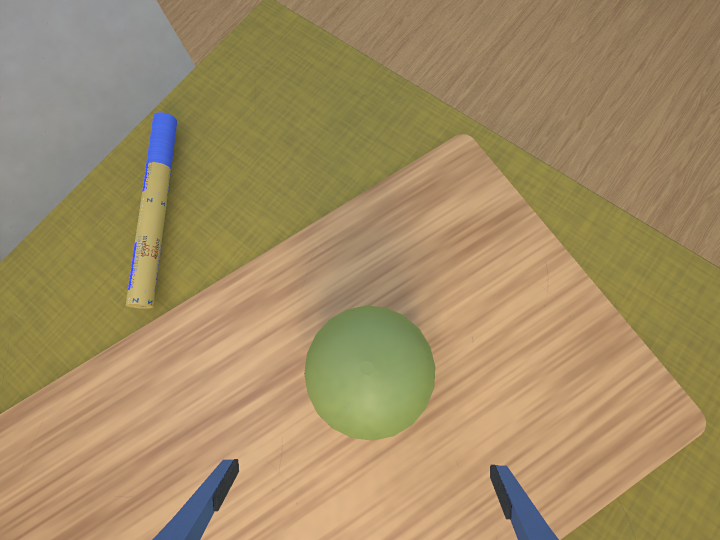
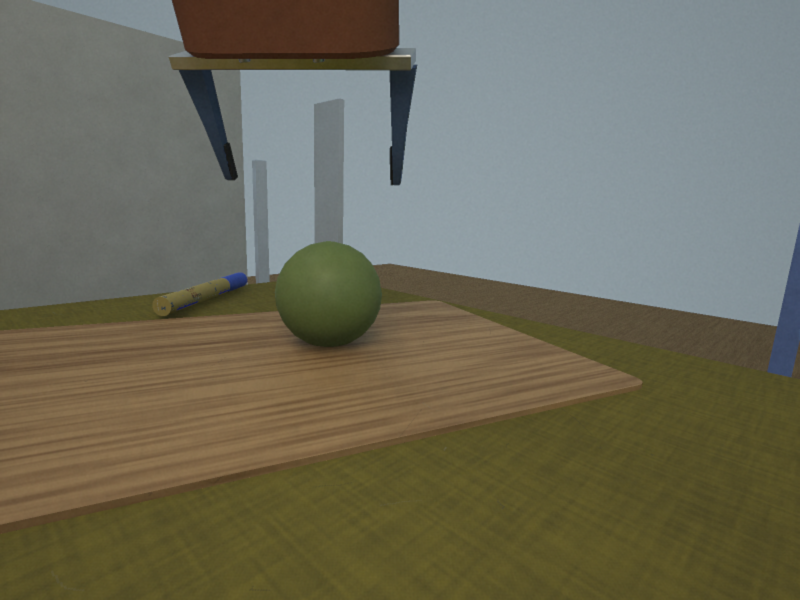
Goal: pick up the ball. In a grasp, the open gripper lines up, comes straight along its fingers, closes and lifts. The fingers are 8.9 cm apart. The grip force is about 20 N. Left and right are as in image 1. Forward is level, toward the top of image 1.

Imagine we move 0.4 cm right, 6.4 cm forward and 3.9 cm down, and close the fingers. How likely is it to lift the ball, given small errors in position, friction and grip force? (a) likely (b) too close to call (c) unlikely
c

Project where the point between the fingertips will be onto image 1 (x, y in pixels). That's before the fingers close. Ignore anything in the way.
(373, 307)

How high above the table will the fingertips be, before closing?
6.7 cm

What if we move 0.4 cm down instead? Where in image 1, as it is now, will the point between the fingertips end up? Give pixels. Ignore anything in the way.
(362, 465)

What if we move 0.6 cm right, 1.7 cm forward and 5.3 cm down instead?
(381, 409)

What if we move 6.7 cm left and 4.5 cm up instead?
(95, 498)

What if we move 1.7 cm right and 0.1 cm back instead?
(411, 470)

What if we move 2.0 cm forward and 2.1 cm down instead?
(364, 406)

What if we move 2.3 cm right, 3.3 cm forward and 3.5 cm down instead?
(416, 373)

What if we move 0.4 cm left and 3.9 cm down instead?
(356, 450)
